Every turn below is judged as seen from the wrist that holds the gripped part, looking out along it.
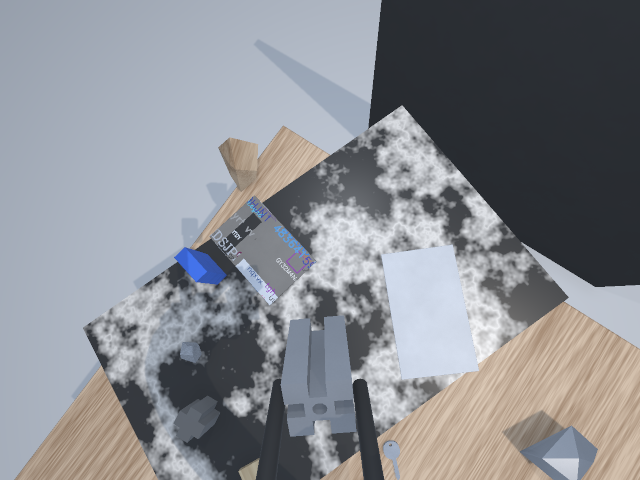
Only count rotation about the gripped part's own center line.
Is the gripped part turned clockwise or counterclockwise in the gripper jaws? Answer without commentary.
counterclockwise
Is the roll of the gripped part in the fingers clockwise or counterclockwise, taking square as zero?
counterclockwise
